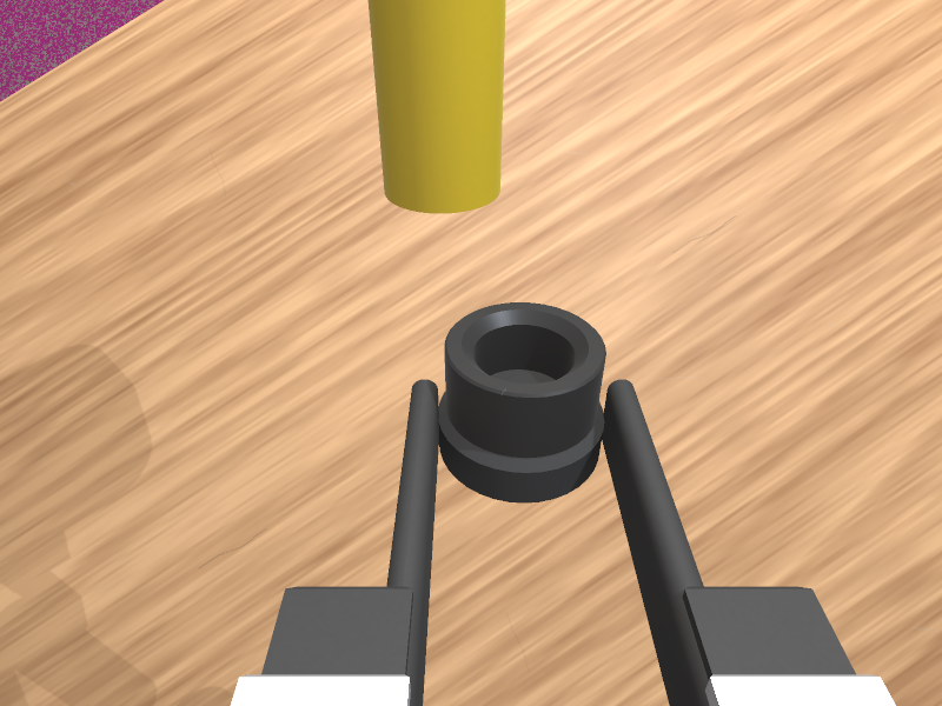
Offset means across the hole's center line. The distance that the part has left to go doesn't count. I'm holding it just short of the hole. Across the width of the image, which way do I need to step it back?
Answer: To the right.

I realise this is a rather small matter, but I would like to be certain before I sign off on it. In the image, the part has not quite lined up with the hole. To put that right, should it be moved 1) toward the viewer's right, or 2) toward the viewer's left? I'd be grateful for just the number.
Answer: 1

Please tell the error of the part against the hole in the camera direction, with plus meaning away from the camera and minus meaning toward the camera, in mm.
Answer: +0.6 mm

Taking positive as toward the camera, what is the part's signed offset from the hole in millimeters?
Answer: -0.6 mm
